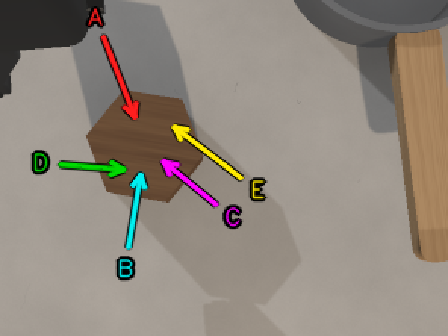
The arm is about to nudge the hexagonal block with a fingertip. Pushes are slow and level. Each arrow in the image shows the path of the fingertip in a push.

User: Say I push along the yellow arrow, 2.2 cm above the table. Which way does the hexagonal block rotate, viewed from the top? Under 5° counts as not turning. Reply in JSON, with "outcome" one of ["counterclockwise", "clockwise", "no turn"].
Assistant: {"outcome": "counterclockwise"}
